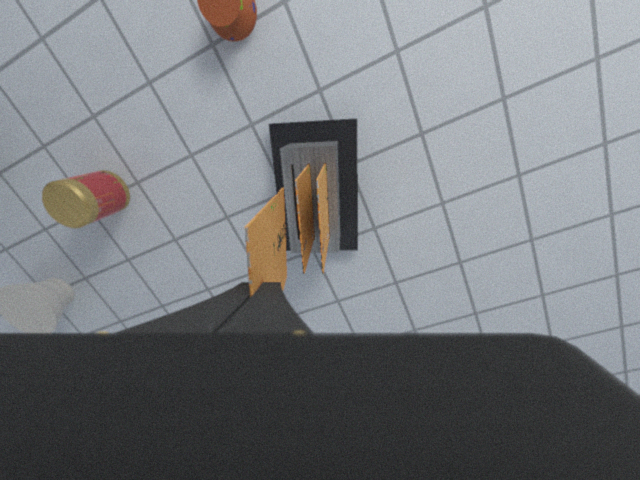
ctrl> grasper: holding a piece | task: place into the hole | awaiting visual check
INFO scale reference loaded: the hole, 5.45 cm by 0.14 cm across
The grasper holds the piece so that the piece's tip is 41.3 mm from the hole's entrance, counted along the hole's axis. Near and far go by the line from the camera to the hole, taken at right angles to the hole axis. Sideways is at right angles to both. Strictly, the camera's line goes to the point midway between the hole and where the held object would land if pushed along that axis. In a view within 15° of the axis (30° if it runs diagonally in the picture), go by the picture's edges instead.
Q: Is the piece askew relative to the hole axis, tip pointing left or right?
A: Left
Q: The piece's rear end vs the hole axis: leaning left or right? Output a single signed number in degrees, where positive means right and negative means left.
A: 2
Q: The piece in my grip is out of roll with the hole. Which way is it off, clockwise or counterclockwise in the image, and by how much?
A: Clockwise, by 3°.
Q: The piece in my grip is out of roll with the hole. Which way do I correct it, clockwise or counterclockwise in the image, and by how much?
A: Counterclockwise, by 3°.
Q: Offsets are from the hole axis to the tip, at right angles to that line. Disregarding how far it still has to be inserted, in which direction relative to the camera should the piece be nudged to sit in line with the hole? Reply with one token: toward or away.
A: toward
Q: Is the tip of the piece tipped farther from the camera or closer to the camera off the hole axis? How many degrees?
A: Farther, 7°
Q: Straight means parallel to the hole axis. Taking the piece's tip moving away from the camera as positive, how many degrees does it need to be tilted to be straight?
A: -7°
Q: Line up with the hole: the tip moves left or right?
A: Left
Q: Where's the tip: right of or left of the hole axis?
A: Right
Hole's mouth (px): [295, 204]
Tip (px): [284, 233]
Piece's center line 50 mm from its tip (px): [271, 266]
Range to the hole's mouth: 20.9 cm
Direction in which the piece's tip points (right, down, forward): [0.00, -0.30, 0.95]
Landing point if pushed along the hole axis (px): [296, 212]
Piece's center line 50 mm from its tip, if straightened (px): [261, 277]
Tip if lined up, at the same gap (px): [284, 224]
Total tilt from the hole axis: 8°
